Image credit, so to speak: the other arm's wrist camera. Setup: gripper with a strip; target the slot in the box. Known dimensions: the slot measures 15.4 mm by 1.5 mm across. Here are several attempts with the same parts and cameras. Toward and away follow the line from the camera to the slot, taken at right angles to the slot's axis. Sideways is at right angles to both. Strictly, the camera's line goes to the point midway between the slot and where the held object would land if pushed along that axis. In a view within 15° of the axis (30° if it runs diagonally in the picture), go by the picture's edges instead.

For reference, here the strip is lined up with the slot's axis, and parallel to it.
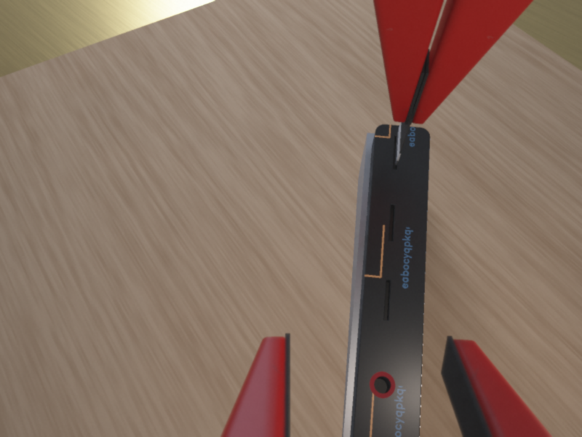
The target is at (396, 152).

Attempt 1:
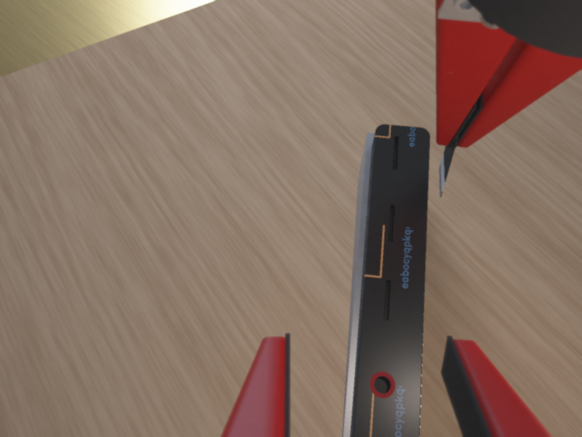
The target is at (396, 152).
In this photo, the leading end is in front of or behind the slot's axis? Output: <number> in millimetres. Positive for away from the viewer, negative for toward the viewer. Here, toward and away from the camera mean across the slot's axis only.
-6
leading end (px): (440, 182)
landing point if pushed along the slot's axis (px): (439, 184)
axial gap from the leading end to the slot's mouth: 2 mm

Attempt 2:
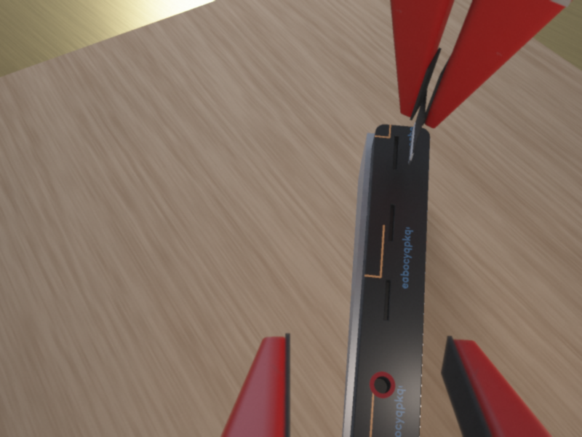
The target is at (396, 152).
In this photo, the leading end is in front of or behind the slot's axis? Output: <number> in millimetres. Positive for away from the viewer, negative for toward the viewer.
3
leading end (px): (410, 149)
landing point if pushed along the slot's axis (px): (410, 149)
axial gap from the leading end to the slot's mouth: 0 mm

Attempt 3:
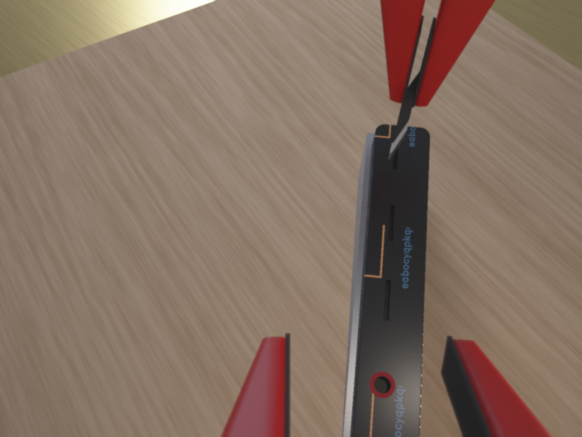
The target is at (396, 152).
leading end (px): (396, 147)
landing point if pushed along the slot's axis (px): (395, 152)
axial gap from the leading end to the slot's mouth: 4 mm

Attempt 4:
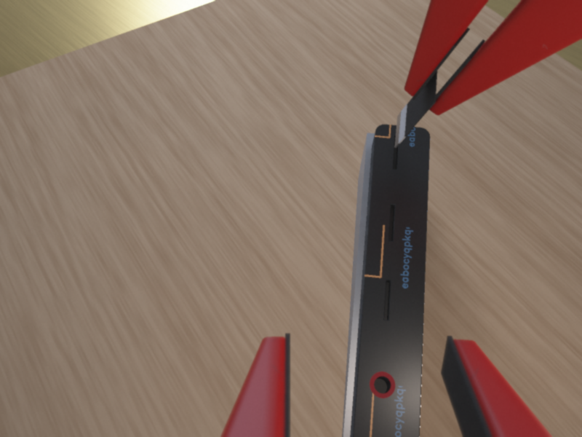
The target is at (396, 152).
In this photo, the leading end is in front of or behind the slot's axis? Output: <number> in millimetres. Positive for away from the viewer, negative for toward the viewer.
4
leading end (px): (396, 131)
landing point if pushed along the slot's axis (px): (393, 143)
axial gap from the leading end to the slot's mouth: 10 mm

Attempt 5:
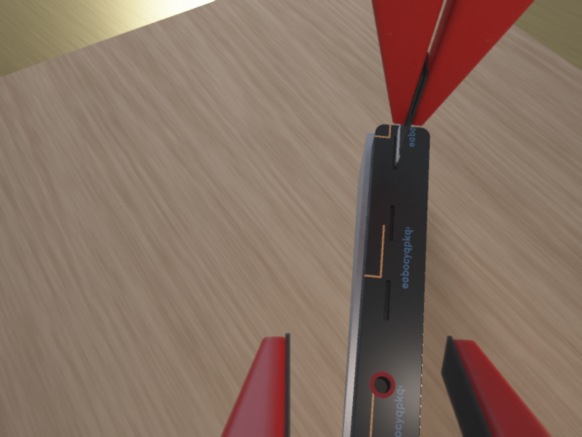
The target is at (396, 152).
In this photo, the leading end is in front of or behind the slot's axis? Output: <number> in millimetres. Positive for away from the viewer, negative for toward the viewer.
0
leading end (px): (396, 150)
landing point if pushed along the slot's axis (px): (396, 151)
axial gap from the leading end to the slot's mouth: 1 mm

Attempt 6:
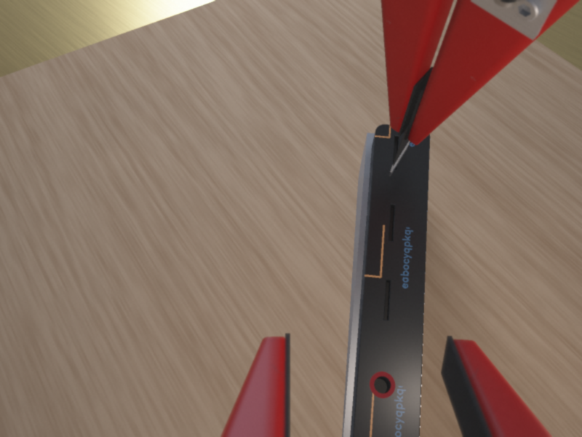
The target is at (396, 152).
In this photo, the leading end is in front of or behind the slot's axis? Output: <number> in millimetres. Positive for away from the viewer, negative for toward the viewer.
-5
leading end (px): (398, 162)
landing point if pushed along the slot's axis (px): (397, 163)
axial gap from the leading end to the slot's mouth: 1 mm

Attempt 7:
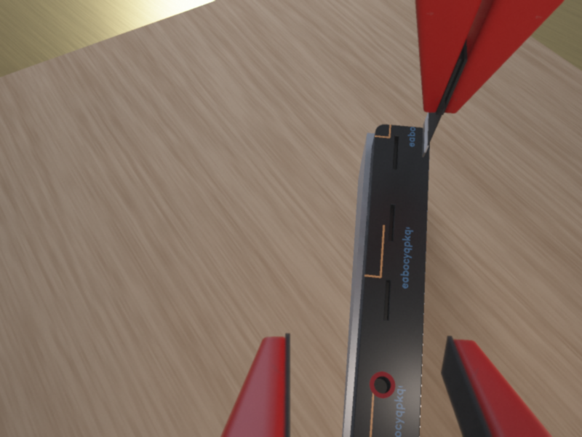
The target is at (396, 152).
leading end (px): (423, 140)
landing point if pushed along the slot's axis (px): (417, 154)
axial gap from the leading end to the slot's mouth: 12 mm
